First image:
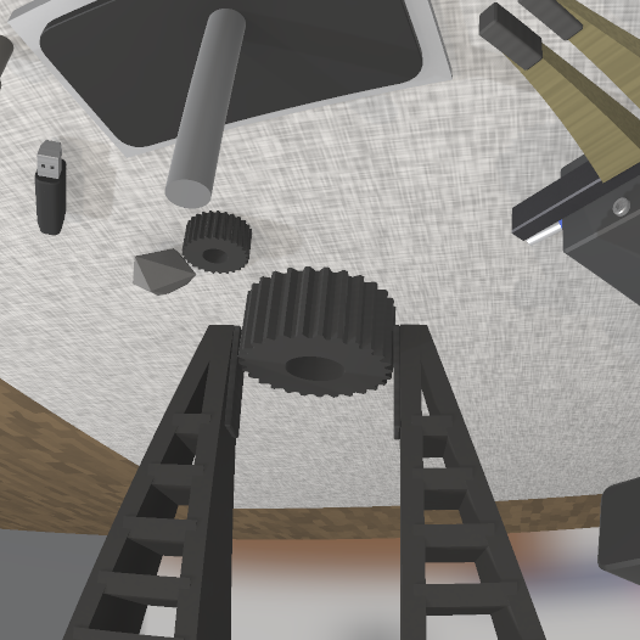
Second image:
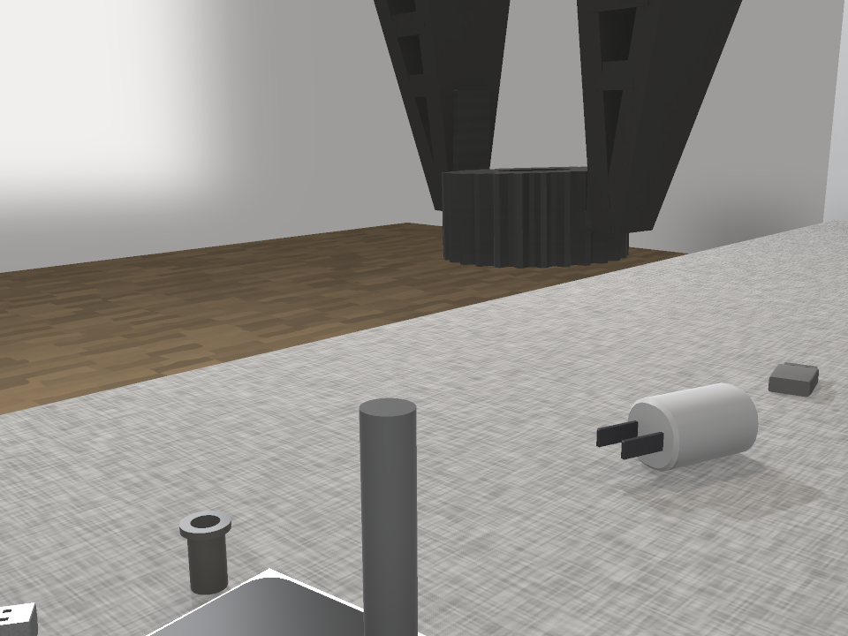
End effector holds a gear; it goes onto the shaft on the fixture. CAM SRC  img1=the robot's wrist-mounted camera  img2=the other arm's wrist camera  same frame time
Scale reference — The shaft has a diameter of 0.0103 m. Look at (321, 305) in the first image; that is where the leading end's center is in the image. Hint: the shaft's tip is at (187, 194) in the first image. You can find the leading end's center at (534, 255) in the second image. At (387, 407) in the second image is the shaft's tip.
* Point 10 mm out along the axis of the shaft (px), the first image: (180, 232)
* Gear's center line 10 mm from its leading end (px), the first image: (316, 356)
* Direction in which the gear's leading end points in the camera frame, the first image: [0.04, -0.90, 0.43]
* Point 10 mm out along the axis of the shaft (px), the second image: (386, 353)
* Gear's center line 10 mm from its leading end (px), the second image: (534, 186)
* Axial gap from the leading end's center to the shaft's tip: 30.6 mm
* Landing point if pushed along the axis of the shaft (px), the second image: (530, 451)
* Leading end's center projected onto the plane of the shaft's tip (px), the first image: (328, 174)
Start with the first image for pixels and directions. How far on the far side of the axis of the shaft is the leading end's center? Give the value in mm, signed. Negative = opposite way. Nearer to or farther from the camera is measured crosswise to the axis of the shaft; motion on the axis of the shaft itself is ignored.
-12.7
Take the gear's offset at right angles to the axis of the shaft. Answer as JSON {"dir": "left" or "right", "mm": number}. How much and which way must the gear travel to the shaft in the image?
{"dir": "left", "mm": 28.7}
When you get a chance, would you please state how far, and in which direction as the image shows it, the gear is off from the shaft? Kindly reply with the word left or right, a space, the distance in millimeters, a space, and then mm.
right 28.7 mm
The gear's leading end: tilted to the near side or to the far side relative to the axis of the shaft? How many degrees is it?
Near side, 1°
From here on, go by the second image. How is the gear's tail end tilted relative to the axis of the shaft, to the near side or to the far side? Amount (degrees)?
Far side, 2°
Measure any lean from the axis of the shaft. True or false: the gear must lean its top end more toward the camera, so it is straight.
True
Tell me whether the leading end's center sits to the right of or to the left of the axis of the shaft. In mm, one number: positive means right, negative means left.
23.7
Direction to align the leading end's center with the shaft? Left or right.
Left
